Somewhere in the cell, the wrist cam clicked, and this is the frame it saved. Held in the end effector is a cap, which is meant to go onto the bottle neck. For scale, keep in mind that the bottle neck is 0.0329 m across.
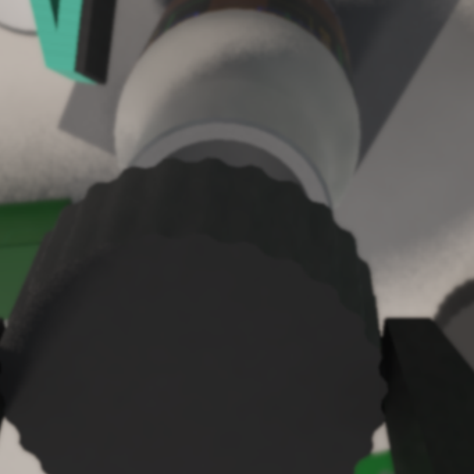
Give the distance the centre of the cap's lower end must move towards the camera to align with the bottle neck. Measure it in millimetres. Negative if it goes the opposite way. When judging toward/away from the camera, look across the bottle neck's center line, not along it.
-5
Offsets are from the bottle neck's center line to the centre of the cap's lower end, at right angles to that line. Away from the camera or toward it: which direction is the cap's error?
Toward the camera.
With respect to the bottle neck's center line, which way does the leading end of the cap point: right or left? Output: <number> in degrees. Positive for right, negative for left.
-1.1
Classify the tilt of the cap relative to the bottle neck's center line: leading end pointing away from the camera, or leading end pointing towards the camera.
towards
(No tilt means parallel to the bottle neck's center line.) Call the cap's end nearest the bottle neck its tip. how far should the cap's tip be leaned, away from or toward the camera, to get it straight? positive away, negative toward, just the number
+4.8°
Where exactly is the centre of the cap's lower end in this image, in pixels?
(202, 316)
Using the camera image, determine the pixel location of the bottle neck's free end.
(222, 226)
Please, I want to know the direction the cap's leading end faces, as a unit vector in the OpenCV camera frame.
[0.06, -0.61, 0.79]
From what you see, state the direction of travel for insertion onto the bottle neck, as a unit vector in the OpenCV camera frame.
[0.07, -0.54, 0.84]
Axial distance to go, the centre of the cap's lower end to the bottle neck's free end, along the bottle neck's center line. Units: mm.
35 mm
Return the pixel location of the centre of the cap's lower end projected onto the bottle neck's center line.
(201, 356)
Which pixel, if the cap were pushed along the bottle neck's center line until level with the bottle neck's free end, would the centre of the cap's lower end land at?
(223, 192)
